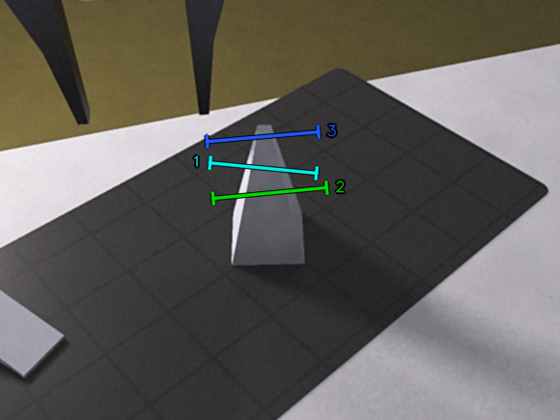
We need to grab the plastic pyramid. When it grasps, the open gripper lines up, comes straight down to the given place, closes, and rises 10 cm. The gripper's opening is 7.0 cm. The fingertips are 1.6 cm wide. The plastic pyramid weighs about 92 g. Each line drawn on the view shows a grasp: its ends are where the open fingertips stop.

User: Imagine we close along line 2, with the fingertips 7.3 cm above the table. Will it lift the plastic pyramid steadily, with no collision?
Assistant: No.
